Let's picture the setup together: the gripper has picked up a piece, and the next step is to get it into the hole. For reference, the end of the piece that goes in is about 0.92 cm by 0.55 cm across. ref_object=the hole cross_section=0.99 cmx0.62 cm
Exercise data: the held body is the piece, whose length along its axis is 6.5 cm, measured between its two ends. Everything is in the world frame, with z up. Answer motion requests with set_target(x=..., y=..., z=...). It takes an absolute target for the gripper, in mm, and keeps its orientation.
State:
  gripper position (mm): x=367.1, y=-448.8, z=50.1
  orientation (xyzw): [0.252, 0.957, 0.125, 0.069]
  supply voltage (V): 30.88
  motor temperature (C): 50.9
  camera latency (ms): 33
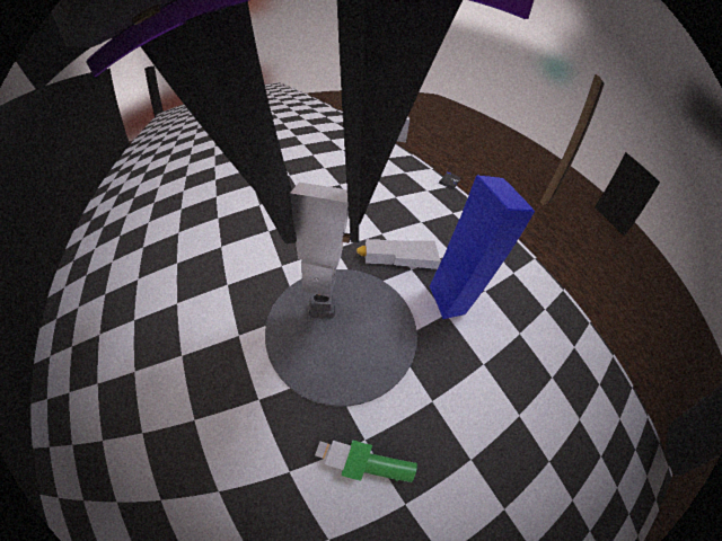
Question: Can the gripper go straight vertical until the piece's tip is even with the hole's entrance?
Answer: set_target(x=367.1, y=-448.8, z=37.5)
